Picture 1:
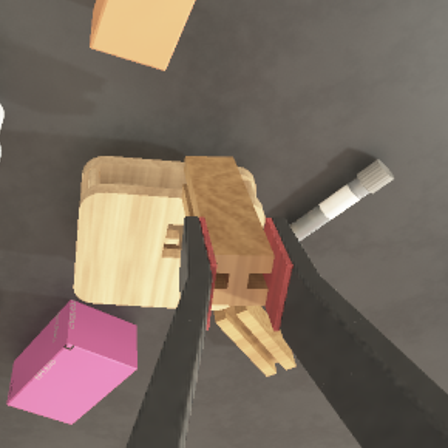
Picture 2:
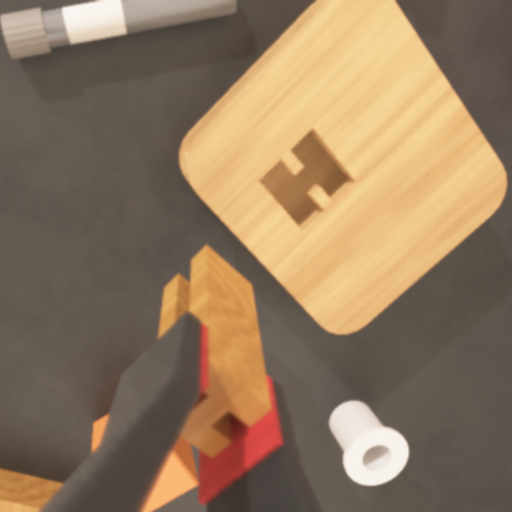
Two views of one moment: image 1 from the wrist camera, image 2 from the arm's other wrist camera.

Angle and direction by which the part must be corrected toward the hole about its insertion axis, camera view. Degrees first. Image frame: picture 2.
4° clockwise
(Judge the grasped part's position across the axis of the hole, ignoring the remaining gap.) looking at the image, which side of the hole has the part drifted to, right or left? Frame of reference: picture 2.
left
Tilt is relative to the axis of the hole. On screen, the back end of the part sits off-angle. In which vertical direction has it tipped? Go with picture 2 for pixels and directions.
Down
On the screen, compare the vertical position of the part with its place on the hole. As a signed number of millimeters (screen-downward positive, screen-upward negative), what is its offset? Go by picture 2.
+29 mm
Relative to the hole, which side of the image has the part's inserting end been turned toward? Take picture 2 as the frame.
Right
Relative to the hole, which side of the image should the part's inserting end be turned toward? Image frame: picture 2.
Left
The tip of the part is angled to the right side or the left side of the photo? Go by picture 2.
It is angled to the right side.
